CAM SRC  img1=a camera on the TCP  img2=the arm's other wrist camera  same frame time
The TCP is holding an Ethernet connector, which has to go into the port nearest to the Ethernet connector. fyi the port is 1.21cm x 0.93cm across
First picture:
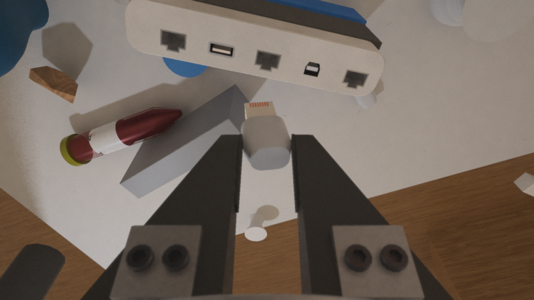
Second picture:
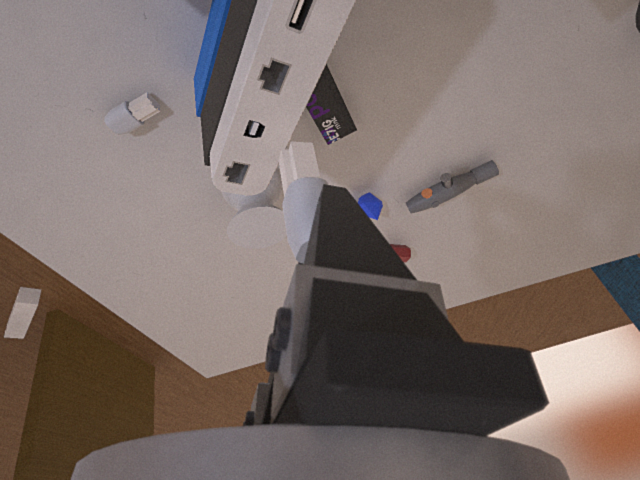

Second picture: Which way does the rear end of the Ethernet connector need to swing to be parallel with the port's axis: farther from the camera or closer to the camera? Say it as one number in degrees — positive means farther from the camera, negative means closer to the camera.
-7
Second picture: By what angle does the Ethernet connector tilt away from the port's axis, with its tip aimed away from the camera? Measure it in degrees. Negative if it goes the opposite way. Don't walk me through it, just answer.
-7
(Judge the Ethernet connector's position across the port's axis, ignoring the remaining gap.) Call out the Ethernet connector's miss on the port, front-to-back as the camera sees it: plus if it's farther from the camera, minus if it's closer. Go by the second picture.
-4.6 mm
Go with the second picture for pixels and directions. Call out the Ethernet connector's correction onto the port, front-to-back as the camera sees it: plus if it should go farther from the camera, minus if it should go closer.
+4.6 mm
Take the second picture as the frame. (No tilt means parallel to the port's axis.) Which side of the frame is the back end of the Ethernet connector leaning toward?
Left
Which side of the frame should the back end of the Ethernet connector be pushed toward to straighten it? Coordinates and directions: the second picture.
Right
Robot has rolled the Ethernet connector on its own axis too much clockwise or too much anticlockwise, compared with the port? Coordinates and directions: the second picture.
anticlockwise
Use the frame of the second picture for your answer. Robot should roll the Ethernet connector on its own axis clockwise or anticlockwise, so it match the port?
clockwise
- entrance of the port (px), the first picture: [267, 59]
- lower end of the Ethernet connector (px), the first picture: [258, 108]
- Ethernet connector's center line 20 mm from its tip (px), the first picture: [264, 135]
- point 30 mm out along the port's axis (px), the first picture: [268, 82]
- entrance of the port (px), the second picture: [275, 77]
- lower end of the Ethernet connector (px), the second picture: [297, 155]
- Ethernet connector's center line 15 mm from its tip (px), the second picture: [305, 194]
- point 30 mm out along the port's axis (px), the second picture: [289, 123]
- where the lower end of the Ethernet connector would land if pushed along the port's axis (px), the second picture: [271, 66]
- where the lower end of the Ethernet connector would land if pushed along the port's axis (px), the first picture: [260, 63]
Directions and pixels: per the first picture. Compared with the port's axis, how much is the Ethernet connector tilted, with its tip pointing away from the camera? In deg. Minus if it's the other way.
-1
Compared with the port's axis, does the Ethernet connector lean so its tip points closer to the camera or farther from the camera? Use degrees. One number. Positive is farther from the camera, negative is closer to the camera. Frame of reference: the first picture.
-1
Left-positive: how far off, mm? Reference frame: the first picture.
4.0 mm
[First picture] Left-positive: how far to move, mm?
-4.0 mm
